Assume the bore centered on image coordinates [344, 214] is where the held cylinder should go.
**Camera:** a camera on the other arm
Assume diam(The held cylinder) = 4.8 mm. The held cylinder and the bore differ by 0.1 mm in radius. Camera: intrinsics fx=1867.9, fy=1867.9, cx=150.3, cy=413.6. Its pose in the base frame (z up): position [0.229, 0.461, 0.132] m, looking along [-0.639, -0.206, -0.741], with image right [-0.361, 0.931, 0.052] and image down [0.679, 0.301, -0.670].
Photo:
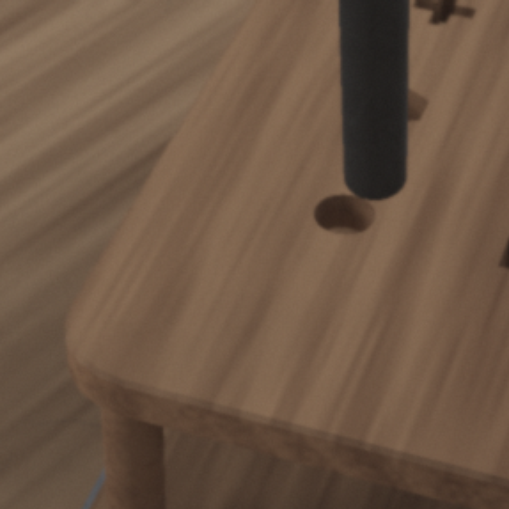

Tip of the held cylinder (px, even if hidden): x=375, y=181
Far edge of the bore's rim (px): x=346, y=194
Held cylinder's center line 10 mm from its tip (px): x=374, y=93
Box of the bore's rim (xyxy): [313, 194, 375, 234]
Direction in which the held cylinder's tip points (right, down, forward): [0.11, 0.54, 0.84]
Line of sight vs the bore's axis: 50°
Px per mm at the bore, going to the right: 12.2
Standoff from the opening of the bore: 8 mm
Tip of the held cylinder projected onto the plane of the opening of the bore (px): x=369, y=256

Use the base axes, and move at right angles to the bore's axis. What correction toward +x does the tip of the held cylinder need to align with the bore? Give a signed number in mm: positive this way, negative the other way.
-4

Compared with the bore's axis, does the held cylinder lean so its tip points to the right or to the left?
Right

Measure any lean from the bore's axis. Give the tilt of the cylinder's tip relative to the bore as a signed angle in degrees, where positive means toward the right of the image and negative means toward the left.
+3°

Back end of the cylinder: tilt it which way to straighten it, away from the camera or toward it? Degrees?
Away from the camera, 12°

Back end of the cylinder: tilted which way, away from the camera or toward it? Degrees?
Toward the camera, 12°

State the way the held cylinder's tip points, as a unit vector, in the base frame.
[-0.21, 0.09, -0.97]

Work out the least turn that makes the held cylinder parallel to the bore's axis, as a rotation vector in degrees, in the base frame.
[0, -12, -1]

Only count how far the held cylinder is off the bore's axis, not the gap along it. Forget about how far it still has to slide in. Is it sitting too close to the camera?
Yes

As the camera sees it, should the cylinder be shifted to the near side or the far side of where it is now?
the far side

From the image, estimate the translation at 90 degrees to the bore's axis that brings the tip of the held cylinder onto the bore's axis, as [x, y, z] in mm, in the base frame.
[-4.3, -3.4, -0.3]

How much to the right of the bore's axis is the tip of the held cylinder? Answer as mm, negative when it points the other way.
2
